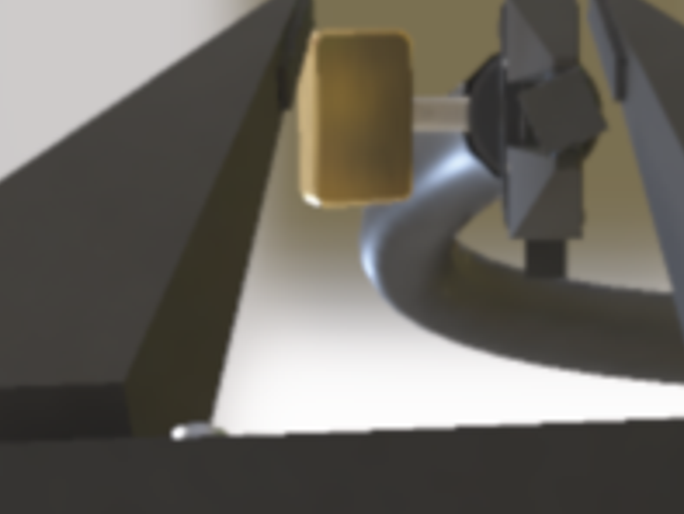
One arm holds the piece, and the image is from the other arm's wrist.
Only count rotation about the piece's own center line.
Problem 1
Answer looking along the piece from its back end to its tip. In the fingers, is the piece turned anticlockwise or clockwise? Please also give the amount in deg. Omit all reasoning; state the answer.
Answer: Clockwise, 23°
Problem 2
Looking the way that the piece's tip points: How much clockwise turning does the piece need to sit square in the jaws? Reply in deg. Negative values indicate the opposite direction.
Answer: -23
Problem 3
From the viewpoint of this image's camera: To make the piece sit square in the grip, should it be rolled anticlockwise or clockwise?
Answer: Clockwise
